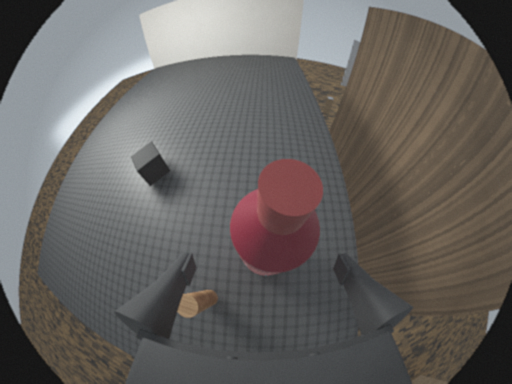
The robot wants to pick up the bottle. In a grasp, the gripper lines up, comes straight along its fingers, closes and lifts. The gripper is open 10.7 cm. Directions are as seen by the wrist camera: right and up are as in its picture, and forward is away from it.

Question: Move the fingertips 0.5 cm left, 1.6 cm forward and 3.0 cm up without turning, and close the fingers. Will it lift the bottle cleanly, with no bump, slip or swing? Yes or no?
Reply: Yes

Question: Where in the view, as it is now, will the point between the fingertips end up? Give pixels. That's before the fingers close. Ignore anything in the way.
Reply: (259, 221)
